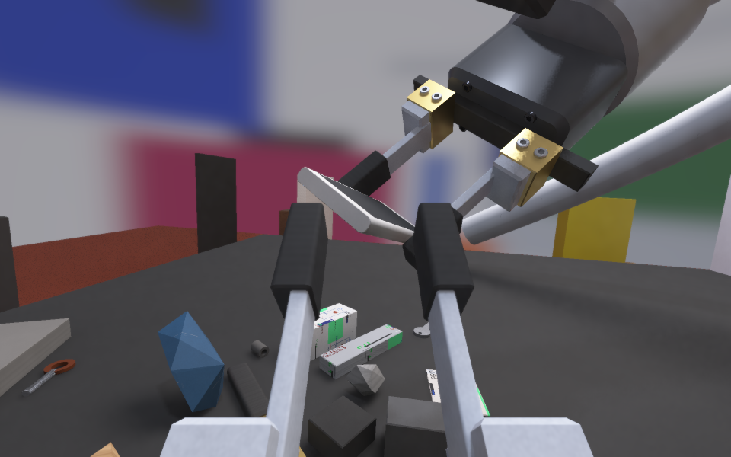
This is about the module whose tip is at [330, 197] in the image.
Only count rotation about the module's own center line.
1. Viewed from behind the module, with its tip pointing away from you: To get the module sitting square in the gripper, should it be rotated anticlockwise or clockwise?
anticlockwise

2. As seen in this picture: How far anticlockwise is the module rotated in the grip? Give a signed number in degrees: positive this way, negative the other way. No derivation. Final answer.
+3.9
